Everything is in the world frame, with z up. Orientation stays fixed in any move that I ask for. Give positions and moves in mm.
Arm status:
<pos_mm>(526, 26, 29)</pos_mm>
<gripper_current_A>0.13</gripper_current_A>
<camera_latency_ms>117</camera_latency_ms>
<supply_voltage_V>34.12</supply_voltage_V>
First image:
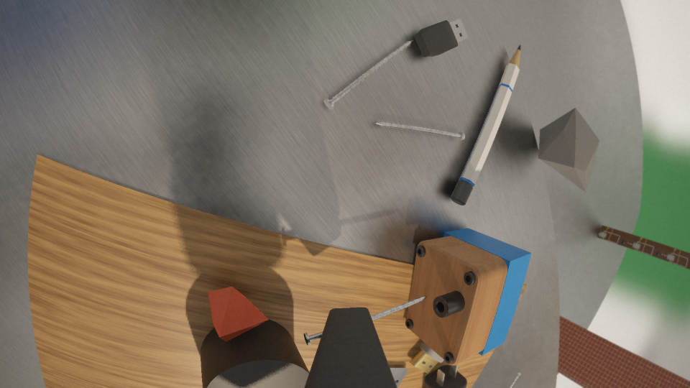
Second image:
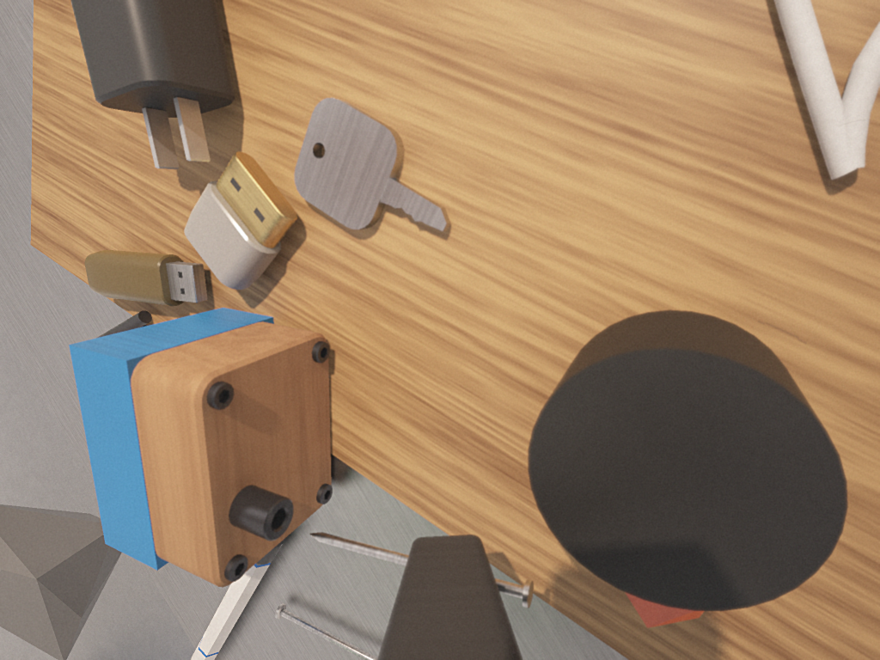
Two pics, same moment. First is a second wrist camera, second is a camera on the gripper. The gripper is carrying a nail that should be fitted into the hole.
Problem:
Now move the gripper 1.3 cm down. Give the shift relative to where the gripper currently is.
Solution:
(0, 0, -13)
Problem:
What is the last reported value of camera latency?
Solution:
117 ms
